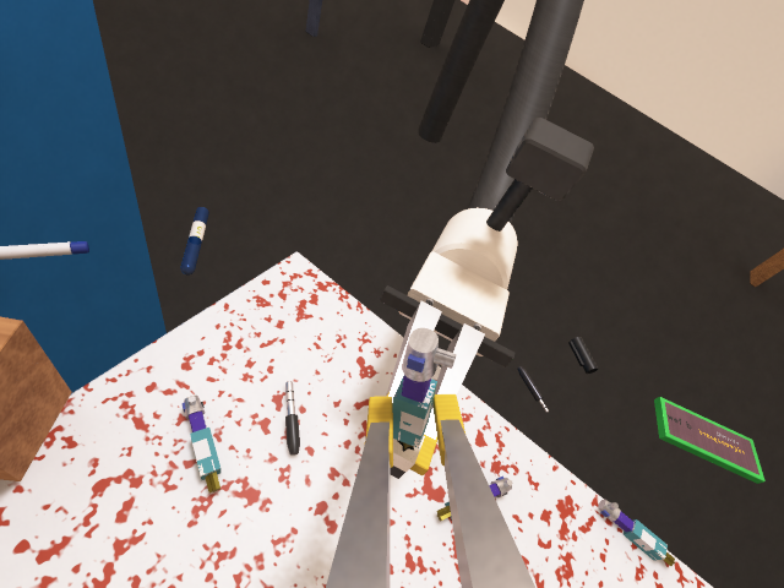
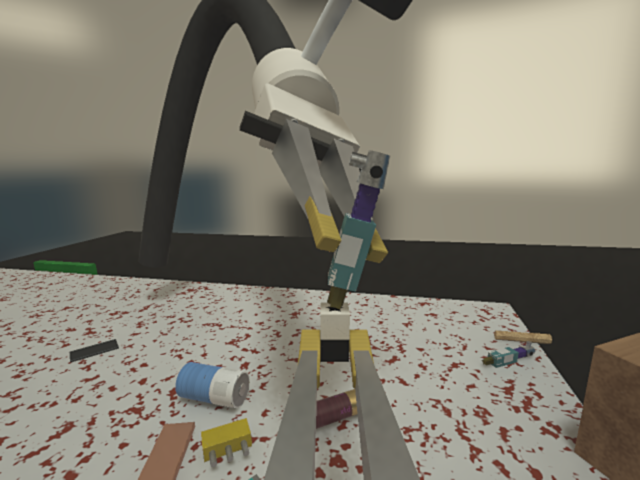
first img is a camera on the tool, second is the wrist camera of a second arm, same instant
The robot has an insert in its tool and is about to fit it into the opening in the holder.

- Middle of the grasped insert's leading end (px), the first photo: (407, 441)
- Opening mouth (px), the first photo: (406, 442)
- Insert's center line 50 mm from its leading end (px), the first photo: (417, 376)
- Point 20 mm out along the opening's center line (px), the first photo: (421, 425)
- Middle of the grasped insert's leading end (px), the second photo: (334, 305)
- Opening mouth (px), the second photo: (334, 308)
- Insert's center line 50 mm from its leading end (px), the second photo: (365, 201)
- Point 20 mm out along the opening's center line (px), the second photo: (335, 267)
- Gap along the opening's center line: 1 mm
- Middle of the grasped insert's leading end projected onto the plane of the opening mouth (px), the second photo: (334, 308)
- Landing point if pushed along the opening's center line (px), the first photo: (406, 442)
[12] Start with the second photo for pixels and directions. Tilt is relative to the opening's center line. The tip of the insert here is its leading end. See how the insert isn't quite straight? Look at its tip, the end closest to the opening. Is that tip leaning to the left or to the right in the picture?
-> Left
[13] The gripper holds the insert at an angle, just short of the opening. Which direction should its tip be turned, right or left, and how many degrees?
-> Right, 15 degrees
